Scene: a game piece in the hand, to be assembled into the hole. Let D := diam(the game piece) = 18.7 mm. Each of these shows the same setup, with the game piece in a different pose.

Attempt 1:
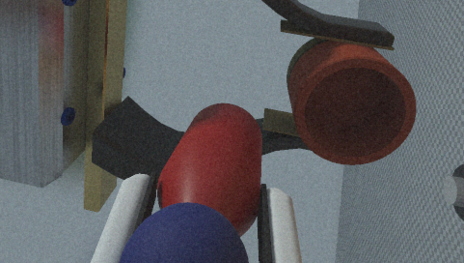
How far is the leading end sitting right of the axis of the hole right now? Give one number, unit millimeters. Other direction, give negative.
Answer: -32.3
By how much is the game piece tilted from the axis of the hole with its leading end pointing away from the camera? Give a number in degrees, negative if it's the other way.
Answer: +9
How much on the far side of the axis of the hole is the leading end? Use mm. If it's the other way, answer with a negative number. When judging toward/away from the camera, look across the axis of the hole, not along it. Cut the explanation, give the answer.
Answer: +1.1
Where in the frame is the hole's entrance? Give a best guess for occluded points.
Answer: [354, 113]
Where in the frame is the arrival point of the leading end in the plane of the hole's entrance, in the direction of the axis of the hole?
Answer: [225, 135]

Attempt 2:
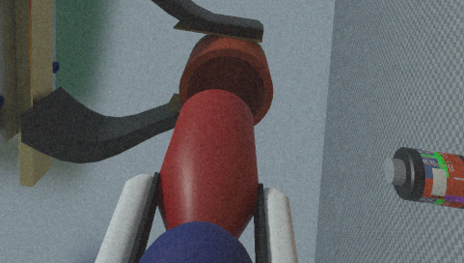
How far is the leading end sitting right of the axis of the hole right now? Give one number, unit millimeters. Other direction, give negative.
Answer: -2.0
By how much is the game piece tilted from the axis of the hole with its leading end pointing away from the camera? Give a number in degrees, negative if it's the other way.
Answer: 0
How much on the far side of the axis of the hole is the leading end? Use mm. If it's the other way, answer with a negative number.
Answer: -1.1
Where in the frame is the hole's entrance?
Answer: [225, 92]
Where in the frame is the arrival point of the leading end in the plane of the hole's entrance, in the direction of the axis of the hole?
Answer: [219, 88]
